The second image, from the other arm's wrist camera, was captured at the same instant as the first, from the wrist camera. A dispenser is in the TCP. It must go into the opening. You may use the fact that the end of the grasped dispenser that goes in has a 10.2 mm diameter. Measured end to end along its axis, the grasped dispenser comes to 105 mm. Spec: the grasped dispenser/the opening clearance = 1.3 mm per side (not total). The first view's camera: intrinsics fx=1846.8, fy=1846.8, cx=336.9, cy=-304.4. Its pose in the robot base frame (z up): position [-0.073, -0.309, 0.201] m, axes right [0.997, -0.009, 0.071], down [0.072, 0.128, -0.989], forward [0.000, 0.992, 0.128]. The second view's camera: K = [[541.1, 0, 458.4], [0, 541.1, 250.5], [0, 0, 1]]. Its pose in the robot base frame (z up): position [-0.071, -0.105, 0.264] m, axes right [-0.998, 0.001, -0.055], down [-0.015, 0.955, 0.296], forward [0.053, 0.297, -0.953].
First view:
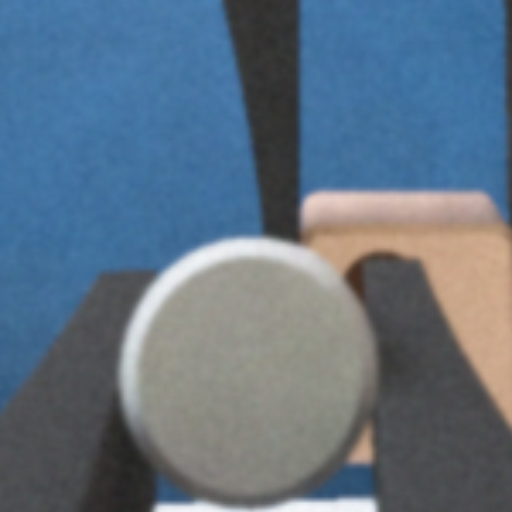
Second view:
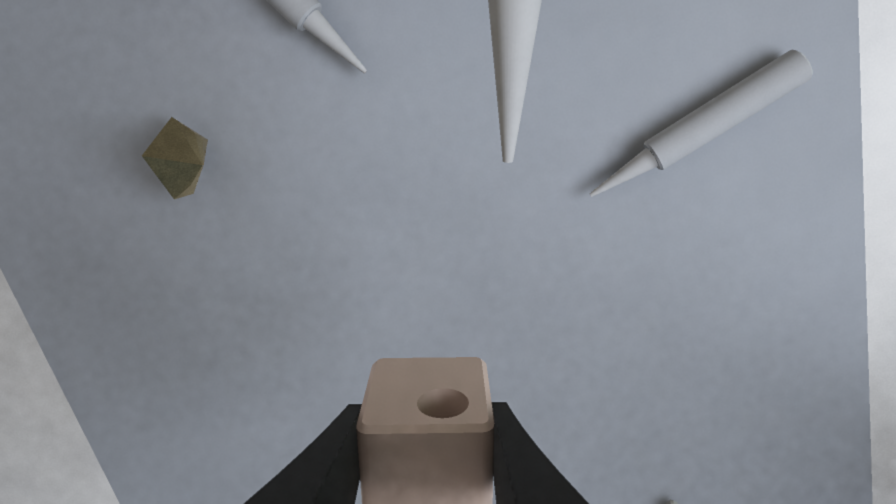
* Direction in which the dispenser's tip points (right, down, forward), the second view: [0.00, 0.89, 0.45]
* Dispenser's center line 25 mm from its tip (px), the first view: (277, 323)
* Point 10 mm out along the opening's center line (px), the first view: (384, 307)
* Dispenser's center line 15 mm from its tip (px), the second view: (511, 82)
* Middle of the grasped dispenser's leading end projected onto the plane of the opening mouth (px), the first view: (290, 236)
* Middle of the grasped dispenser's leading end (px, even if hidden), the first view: (282, 314)
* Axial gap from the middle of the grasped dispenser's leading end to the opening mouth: 60.3 mm
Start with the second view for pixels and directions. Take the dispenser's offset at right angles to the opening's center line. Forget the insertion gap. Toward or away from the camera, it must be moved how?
Away from the camera
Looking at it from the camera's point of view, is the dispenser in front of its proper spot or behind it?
front
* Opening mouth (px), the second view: (442, 402)
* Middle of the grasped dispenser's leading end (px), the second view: (507, 161)
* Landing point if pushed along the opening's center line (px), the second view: (501, 422)
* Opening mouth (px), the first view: (382, 295)
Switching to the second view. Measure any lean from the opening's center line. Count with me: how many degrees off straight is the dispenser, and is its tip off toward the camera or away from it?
8.5 degrees, away from the camera.
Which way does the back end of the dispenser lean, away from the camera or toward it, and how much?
Toward the camera, 8.5 degrees.
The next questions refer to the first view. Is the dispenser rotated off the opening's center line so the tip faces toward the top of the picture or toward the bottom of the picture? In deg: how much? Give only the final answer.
Down, 8.5°
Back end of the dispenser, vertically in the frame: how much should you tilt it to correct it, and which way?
8.5°, down
